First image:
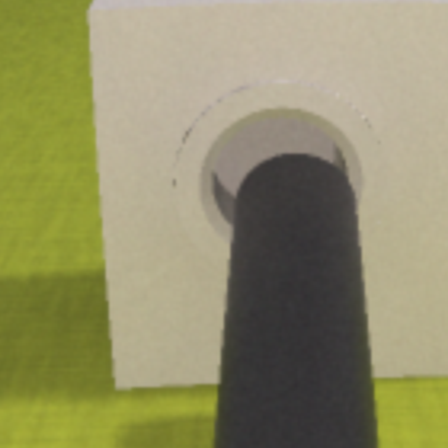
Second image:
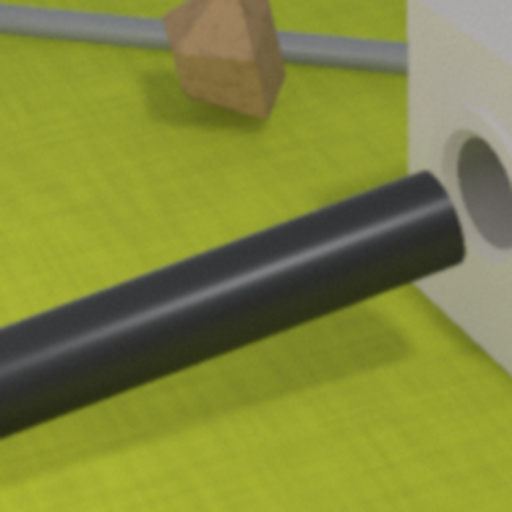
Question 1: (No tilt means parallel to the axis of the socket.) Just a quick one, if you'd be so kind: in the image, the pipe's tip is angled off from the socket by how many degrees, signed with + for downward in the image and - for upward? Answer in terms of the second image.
-3°
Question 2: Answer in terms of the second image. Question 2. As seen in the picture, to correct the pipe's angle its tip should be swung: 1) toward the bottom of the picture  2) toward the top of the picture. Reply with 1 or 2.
1
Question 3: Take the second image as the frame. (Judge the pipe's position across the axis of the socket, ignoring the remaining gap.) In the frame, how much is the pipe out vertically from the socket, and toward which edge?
1 mm, toward the bottom edge
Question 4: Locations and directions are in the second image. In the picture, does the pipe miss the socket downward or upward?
It misses downward in the picture.
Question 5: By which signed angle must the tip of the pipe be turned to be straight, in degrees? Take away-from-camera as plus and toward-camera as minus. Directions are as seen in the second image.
+8°
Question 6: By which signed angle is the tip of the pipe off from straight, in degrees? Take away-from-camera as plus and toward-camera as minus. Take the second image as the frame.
-8°
